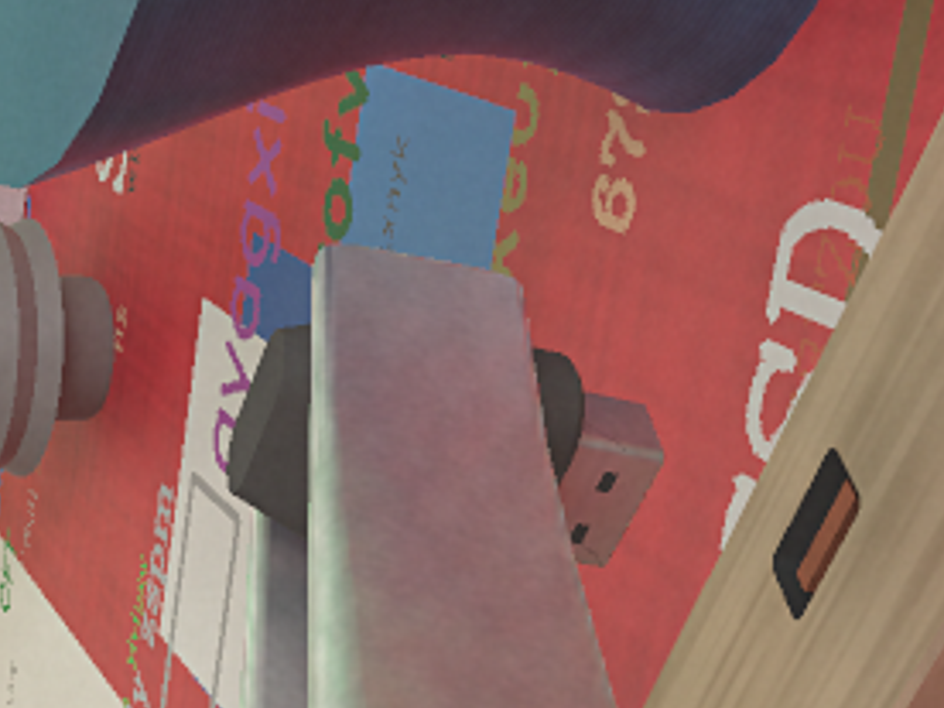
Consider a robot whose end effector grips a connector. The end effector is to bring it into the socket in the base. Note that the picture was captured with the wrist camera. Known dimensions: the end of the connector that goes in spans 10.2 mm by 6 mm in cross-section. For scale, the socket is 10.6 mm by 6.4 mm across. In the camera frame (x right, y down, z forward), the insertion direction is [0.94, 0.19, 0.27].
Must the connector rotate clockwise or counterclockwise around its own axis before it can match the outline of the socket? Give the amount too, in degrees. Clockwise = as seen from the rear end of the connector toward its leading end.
counterclockwise, 2°

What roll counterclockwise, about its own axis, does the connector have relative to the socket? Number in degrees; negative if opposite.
-2

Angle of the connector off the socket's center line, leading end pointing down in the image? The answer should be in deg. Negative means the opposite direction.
1

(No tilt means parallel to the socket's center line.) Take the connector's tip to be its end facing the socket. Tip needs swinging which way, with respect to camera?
Toward the camera.

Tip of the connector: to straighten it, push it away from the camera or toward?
Toward

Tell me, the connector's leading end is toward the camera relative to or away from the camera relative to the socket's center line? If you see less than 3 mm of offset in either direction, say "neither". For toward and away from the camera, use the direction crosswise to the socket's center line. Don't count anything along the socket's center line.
away
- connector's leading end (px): (625, 486)
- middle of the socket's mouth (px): (814, 534)
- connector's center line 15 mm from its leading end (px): (415, 444)
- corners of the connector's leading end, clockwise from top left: (646, 399), (669, 457), (604, 573), (584, 513)
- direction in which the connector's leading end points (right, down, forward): [0.92, 0.21, 0.32]
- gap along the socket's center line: 11.9 mm
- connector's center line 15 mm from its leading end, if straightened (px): (410, 449)
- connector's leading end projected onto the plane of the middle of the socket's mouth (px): (786, 514)
